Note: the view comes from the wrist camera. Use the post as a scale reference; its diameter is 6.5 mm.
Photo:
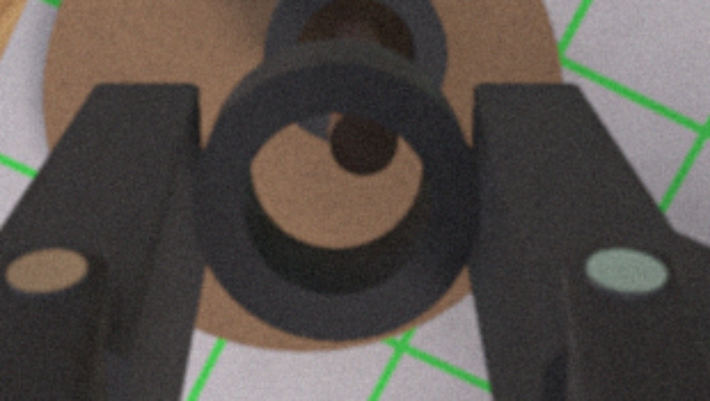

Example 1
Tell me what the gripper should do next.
It's lined up and straight, so guide it straight on.
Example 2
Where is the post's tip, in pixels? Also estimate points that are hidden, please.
(363, 142)
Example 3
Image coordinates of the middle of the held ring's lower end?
(336, 166)
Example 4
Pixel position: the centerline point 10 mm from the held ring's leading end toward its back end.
(336, 199)
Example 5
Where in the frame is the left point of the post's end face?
(329, 144)
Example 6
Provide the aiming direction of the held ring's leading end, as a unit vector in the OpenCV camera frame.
[0.00, -0.17, 0.98]
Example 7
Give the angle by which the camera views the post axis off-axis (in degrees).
15°
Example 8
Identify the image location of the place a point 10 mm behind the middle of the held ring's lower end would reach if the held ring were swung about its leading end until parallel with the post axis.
(336, 199)
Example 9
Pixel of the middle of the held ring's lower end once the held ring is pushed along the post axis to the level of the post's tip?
(336, 157)
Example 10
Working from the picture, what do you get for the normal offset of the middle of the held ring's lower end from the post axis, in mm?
2.9 mm
